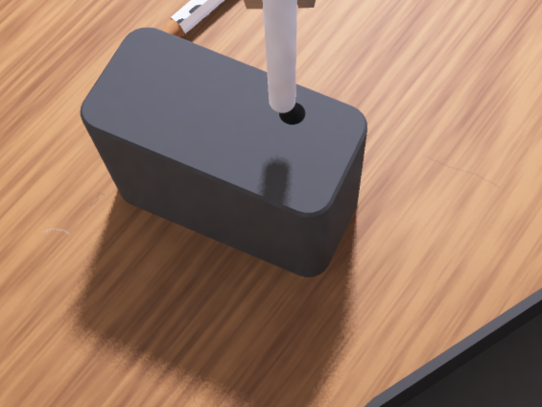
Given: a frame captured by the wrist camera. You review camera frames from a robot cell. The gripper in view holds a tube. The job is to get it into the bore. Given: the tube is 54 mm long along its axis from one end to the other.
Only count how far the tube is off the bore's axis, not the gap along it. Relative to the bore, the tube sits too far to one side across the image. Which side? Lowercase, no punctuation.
left

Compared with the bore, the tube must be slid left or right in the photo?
Right

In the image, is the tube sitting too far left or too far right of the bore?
Left

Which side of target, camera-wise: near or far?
Near.

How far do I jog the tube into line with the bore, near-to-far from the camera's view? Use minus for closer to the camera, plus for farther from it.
+3.8 mm

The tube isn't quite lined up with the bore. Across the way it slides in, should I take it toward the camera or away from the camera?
away

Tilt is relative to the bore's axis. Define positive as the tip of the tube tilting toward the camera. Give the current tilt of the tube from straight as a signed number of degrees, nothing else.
-9.4

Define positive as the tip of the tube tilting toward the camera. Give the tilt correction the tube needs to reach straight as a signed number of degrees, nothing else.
9.4
